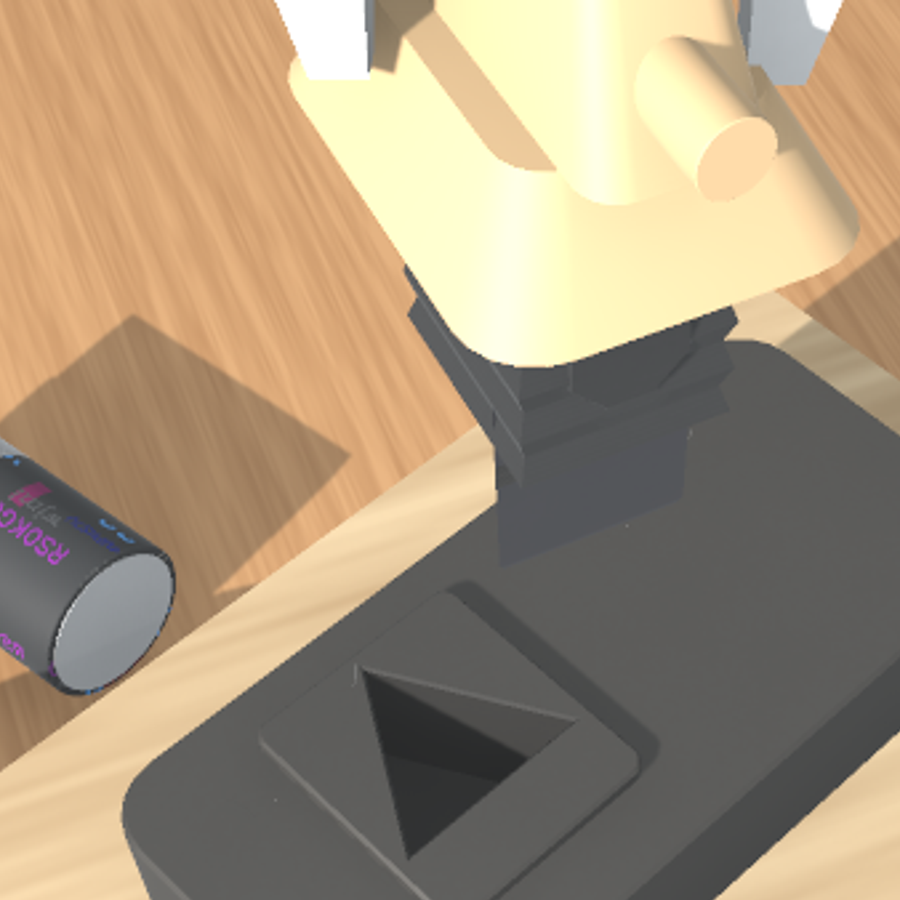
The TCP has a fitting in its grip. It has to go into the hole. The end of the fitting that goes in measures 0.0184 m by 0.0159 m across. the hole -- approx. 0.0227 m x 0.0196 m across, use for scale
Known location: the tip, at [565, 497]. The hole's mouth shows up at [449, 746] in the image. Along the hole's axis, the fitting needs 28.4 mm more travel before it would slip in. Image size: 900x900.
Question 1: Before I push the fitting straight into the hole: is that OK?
No. Tilt the fitting's back end 3° towards the camera, pivoting on its tip. Turn it 18° counterclockwise, as seen from its back end. Move the fitting 1.19 cm left and 0.87 cm towards the camera. Then push it straight in.
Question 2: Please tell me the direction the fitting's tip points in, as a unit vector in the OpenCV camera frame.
[0.00, 0.55, 0.84]
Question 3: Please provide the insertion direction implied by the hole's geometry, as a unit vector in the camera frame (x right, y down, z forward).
[-0.01, 0.50, 0.87]
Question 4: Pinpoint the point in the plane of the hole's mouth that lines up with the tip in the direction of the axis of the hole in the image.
[563, 671]
